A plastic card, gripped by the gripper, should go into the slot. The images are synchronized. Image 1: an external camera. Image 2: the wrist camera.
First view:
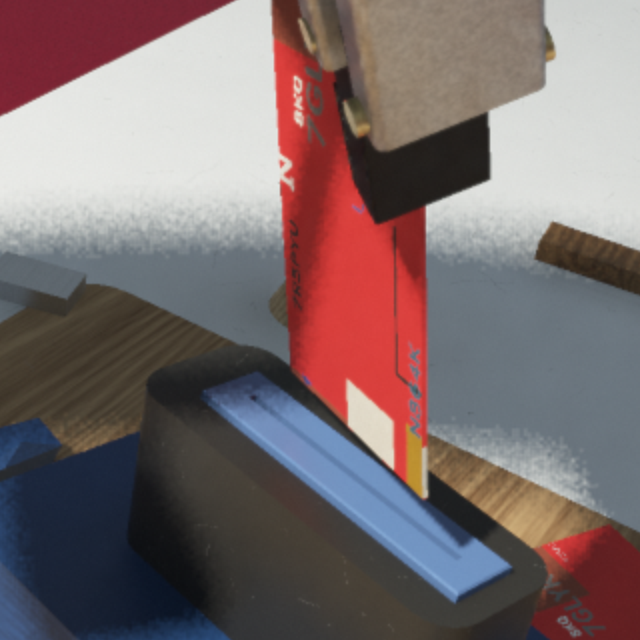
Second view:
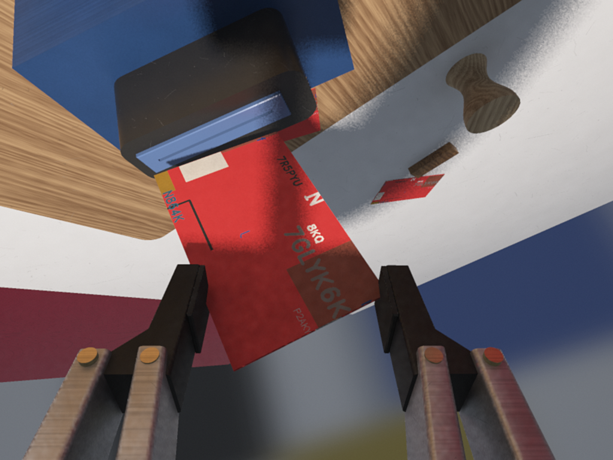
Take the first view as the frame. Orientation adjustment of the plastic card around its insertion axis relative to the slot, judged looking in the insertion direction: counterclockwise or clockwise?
counterclockwise
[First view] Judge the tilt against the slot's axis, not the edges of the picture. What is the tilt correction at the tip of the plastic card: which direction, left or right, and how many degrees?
Left, 13°
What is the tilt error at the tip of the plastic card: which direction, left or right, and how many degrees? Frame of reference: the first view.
Right, 13°
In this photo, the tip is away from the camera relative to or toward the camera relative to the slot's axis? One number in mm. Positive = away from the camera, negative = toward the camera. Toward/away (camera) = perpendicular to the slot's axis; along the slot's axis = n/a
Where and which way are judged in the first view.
-1.0
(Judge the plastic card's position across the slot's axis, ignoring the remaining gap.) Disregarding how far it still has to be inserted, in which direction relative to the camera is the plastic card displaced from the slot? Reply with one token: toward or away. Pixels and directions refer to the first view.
toward
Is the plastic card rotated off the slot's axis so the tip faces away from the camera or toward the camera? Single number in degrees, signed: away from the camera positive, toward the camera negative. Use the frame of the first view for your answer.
-5
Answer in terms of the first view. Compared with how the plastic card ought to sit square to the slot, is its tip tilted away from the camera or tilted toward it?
Toward it
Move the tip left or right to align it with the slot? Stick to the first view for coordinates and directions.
Right
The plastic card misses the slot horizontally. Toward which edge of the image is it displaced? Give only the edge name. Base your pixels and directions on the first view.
left
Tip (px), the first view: (353, 429)
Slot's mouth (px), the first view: (350, 473)
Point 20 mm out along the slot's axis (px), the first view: (371, 381)
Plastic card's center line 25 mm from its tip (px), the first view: (349, 298)
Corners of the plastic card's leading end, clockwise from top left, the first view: (293, 373), (297, 372), (423, 494), (418, 495)
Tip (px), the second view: (217, 153)
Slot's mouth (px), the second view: (214, 136)
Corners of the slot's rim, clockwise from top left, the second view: (159, 159), (270, 110), (271, 112), (161, 160)
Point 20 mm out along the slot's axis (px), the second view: (223, 174)
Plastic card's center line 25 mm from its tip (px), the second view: (240, 194)
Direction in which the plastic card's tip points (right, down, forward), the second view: [-0.46, -0.74, 0.50]
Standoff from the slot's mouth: 10.1 mm
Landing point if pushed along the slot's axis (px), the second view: (213, 134)
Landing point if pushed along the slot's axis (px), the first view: (343, 474)
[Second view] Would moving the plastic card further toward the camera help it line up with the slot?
No
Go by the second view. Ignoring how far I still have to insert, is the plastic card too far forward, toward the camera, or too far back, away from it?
It's too far forward.
